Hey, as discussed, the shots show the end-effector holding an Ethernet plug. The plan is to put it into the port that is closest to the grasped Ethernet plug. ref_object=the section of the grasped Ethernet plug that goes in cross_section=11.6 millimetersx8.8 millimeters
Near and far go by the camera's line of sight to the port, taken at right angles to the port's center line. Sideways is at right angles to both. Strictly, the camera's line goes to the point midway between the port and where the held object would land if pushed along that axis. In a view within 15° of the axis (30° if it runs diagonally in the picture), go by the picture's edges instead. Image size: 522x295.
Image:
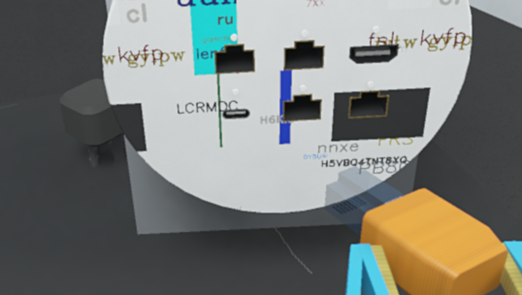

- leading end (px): (344, 188)
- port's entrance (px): (303, 58)
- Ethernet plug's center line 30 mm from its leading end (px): (445, 258)
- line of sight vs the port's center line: 27°
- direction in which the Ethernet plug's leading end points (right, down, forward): [-0.51, -0.44, 0.74]
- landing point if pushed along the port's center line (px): (299, 42)
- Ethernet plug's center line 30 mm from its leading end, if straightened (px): (372, 280)
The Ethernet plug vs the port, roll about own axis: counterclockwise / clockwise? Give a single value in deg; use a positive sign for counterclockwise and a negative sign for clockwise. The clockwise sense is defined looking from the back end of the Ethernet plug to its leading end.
-2
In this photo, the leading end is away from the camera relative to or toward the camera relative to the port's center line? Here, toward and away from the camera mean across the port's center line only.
toward
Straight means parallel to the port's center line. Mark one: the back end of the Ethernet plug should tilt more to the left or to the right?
left
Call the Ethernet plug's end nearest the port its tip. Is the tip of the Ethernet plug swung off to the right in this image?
No.
